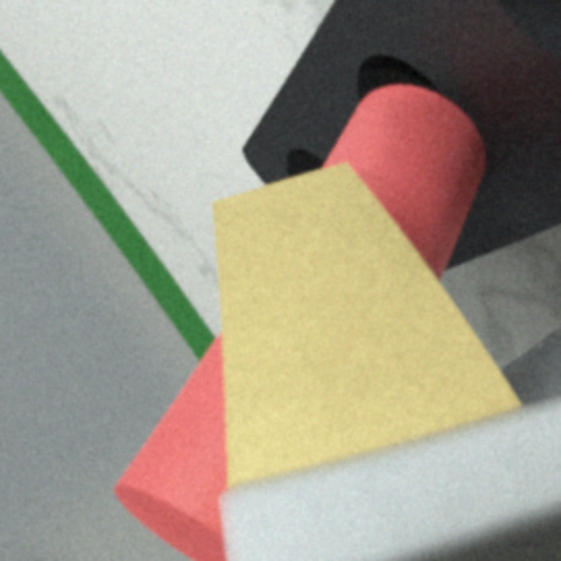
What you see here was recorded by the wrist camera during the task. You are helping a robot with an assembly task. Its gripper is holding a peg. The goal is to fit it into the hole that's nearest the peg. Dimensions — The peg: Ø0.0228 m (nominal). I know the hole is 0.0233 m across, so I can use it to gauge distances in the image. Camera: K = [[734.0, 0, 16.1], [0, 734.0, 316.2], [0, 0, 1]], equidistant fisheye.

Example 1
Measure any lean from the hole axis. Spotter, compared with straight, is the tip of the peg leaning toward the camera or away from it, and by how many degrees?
Away from the camera, 14°
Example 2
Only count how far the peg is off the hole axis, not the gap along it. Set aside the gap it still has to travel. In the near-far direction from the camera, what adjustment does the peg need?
Move it farther from the camera.
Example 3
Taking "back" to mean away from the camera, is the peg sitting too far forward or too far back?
too far forward
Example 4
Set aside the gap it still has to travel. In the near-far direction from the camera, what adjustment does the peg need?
Move it farther from the camera.
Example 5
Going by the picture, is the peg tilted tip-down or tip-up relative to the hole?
tip-up
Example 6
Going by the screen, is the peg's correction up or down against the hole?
The correction is up on the screen.
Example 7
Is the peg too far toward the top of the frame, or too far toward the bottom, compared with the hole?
Too far toward the bottom
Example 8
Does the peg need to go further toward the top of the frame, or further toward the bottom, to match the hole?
Further toward the top
